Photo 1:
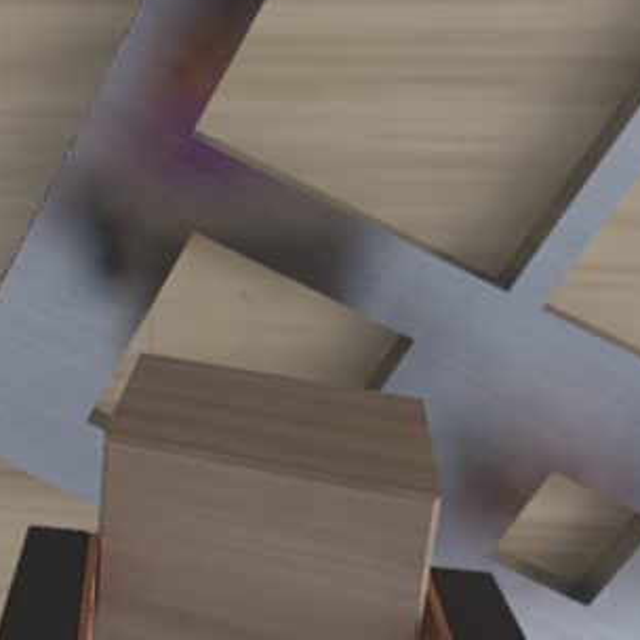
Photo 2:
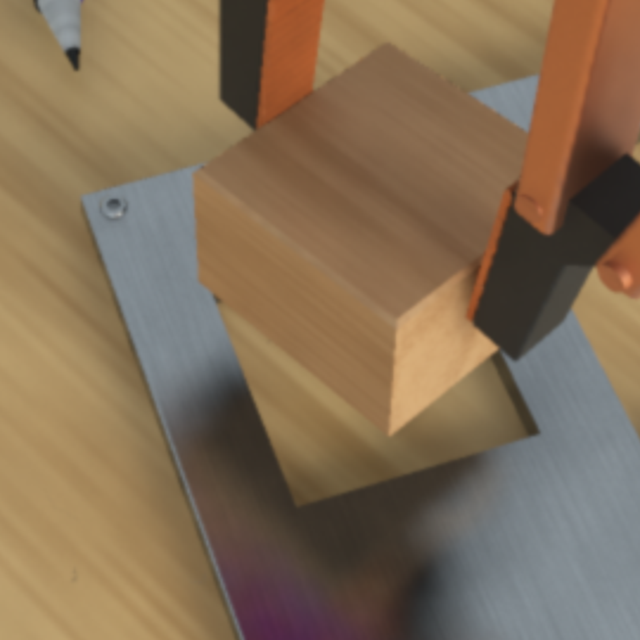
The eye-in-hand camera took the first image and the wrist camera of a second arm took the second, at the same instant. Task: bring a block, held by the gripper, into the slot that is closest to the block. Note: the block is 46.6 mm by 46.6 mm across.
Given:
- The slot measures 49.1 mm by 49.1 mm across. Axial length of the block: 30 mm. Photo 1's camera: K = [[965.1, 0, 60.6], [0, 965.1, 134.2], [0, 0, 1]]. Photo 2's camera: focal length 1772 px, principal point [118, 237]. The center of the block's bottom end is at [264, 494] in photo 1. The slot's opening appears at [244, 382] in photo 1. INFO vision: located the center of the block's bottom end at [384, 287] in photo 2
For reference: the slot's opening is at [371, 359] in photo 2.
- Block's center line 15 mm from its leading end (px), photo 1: [257, 547]
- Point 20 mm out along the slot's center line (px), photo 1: [252, 439]
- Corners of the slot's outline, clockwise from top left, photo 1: [194, 231], [415, 340], [291, 520], [85, 421]
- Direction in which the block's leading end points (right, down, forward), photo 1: [0.27, -0.21, 0.94]
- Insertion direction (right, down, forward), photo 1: [0.11, -0.29, 0.95]
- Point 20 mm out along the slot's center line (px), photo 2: [383, 307]
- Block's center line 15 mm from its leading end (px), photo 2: [387, 231]
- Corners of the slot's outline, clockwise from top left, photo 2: [209, 288], [439, 225], [541, 433], [296, 506]
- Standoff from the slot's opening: 32 mm
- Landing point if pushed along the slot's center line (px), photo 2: [365, 372]
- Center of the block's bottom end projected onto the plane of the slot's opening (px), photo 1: [249, 395]

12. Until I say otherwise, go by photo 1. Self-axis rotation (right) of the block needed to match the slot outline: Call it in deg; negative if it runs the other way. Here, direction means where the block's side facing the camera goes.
+24

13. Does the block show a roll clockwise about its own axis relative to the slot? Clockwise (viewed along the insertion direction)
No

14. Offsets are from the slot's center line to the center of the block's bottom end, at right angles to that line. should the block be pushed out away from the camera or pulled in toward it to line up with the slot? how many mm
pulled in toward the camera, 3 mm

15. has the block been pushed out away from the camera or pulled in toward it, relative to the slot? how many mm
pushed out away from the camera, 3 mm

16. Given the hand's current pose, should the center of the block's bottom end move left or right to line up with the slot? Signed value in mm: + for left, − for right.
+1

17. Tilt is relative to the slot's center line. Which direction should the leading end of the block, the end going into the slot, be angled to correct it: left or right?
left

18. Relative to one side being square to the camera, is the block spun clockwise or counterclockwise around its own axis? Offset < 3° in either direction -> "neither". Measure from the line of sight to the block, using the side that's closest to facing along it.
neither

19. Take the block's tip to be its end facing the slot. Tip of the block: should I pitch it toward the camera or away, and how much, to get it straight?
Toward, 6°

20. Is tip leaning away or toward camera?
away

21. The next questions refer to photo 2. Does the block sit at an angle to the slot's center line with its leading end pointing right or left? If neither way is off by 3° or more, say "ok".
Right
